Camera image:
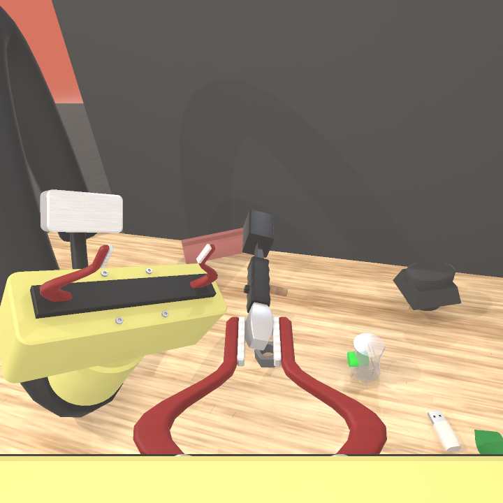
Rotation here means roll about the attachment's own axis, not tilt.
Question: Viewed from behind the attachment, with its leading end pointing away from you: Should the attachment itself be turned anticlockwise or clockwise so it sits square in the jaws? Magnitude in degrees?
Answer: 17° anticlockwise
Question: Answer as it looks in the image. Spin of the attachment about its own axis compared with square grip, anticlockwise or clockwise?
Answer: clockwise
